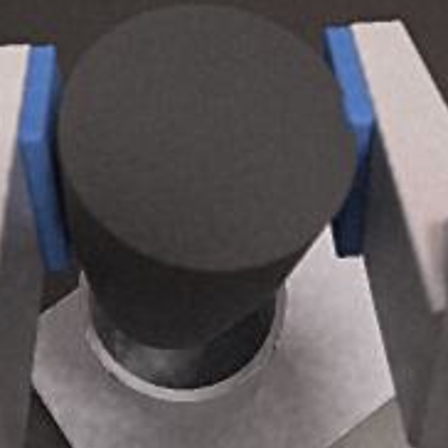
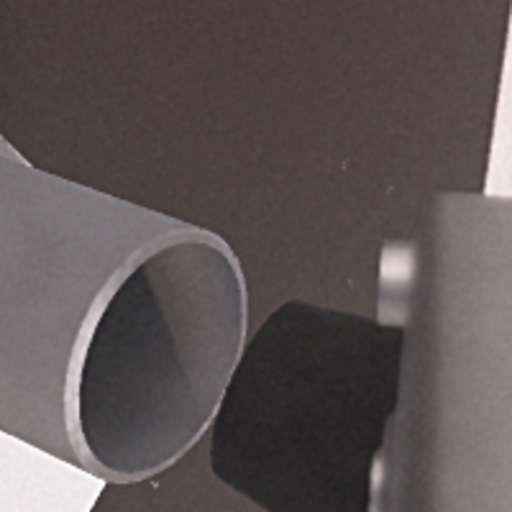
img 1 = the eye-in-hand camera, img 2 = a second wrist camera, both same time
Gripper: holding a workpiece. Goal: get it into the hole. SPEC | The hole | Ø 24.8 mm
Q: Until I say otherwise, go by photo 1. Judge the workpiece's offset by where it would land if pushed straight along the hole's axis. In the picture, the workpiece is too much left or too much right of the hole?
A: Too much left
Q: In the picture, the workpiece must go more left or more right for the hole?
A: More right
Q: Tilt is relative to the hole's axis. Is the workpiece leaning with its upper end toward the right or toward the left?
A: Its upper end is leaning toward the right.
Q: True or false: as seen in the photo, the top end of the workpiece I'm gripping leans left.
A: False
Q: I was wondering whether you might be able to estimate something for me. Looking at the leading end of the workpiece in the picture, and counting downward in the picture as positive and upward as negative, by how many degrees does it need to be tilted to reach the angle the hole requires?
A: -6°
